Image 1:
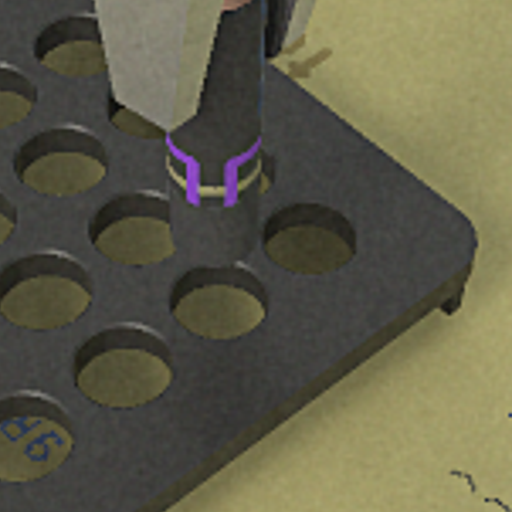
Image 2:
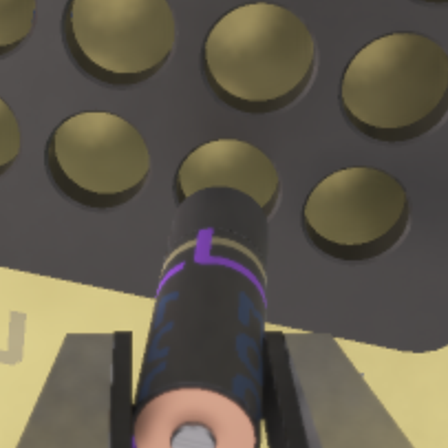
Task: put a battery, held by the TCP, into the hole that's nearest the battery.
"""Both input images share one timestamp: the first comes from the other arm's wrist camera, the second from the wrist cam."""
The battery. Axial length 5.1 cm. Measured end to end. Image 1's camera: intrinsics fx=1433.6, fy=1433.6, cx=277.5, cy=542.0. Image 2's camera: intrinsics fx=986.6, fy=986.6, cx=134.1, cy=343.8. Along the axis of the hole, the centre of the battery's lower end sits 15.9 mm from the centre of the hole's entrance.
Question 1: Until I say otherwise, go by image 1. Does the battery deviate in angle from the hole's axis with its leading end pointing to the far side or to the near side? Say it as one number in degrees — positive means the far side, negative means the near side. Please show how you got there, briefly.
Leading end at [214, 234]
30 mm back along its center line: [213, 93]
If it were straight, that would be at [214, 92]
The difference has a component of 1.3 px to the near side
At about 4.94 px/mm, that's 1.3 / 4.94 = 0.3 mm
Its back end leans asin(0.3 / 30) = 1° that way, so its leading end points to the far side
Answer: 1

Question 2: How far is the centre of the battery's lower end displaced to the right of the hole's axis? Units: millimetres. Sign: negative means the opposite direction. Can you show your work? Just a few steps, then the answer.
Leading end at [214, 234], hole at [219, 298]
Gap along the axis ≈ 15.9 mm
Pushed straight in, it lands at [214, 297]
Its miss has a component of 4.9 px left
Scale that way ≈ 5.82 px/mm
Offset = 4.9 / 5.82 = 0.8 mm
Answer: -0.8
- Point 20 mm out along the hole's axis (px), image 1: [219, 217]
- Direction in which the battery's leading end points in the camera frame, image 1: [-0.03, 0.49, 0.87]
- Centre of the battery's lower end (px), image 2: [219, 229]
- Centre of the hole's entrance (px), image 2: [227, 189]
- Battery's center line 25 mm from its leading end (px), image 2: [209, 316]
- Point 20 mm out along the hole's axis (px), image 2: [221, 246]
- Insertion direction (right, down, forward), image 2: [0.12, -0.54, 0.83]
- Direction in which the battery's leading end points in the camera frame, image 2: [0.13, -0.54, 0.83]
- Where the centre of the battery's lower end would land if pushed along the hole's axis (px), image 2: [224, 185]
